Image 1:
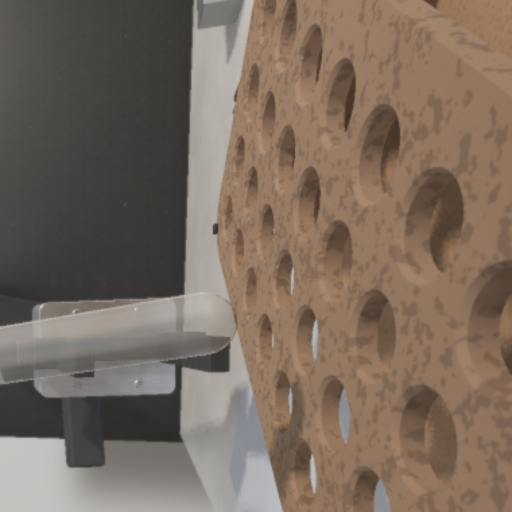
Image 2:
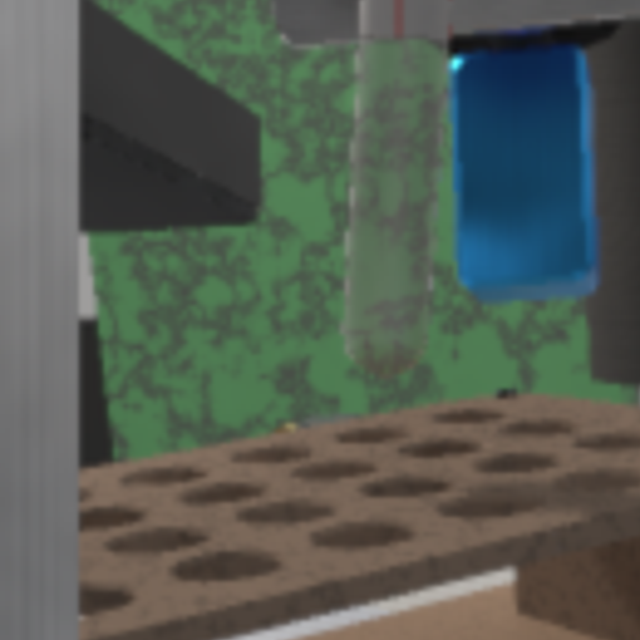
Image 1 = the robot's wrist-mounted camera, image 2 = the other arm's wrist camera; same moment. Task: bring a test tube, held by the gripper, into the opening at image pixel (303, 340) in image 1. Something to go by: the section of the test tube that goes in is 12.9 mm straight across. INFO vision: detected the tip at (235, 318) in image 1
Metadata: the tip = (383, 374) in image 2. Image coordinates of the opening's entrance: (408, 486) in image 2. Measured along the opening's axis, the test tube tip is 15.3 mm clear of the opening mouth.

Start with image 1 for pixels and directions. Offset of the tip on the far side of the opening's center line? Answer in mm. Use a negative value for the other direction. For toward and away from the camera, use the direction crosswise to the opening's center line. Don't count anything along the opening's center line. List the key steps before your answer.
Image 1: tip at (235, 318), opening at (303, 340)
Image 2: tip at (383, 374), opening at (408, 486)
Let g be the gap along the axis, d the offset away from image 1's camera, and s the offset downward in image 1
s ≈ -4.9 mm
In image 1 it looks 11.6 mm out along the axis: 0.95 g + 0.31 d + 0.01 s = 11.6
In image 2 it looks 17.0 mm out along the axis: 0.98 g - 0.2 d - 0.05 s = 17.0
Solving: g = 15.2 mm, d = -9.1 mm
Answer: -9.1
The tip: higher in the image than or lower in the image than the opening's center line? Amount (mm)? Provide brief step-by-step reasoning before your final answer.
Tip at (235, 318), opening at (303, 340)
Gap along the axis ≈ 15.3 mm
Pushed straight in, it lands at (322, 316)
Its miss has a component of 24.0 px up in the image
Scale that way ≈ 4.91 px/mm
Offset = 24.0 / 4.91 = 4.9 mm
Answer: Higher, 4.9 mm
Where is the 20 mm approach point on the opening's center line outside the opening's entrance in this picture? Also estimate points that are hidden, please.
(201, 342)
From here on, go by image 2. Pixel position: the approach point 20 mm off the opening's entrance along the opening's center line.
(398, 350)
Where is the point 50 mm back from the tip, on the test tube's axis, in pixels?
(404, 26)
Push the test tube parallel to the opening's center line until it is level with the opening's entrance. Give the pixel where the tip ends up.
(391, 473)
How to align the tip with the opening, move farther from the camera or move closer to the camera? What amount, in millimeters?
Closer, 10.1 mm
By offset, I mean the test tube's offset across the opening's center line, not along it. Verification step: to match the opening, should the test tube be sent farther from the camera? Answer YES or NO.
NO
